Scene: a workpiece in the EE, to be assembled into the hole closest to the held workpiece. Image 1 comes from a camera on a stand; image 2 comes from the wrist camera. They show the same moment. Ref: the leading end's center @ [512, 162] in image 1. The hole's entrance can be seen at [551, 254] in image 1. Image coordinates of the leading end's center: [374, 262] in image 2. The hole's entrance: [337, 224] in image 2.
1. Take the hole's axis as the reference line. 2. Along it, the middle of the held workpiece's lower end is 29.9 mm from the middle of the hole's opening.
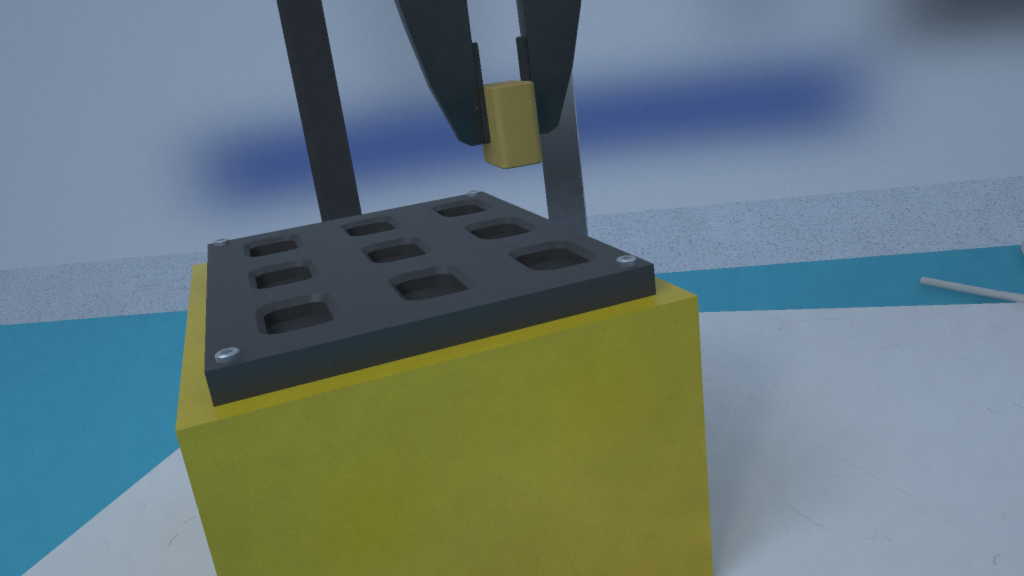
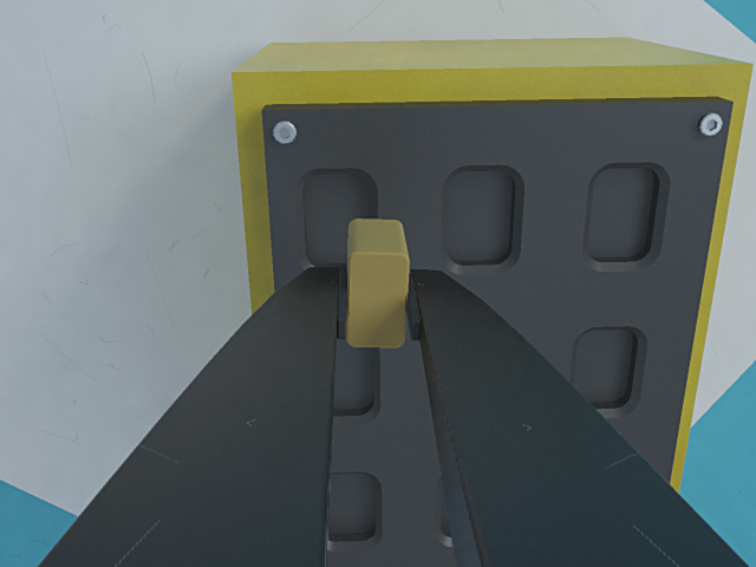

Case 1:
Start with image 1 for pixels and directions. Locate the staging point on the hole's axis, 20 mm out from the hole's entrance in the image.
[544, 190]

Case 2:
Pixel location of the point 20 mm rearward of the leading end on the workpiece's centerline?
[503, 91]

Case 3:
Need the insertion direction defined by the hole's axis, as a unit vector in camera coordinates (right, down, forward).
[0.12, 0.94, 0.30]

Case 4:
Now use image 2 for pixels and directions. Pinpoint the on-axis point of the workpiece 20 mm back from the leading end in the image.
[376, 297]

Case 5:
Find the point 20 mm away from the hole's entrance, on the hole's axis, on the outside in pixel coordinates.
[335, 250]

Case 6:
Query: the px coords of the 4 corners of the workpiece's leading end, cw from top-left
[350, 219], [400, 221], [396, 303], [348, 302]

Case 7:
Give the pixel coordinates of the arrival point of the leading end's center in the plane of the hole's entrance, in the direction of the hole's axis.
[371, 222]

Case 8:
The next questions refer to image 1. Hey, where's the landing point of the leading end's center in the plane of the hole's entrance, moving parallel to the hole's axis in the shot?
[525, 261]

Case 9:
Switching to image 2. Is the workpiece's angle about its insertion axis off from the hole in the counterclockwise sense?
No.

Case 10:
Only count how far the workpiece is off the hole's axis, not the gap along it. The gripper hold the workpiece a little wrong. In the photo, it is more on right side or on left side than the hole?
Right side

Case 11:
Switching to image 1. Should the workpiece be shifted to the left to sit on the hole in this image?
No

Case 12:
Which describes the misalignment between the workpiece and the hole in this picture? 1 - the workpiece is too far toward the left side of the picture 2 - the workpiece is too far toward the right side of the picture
1
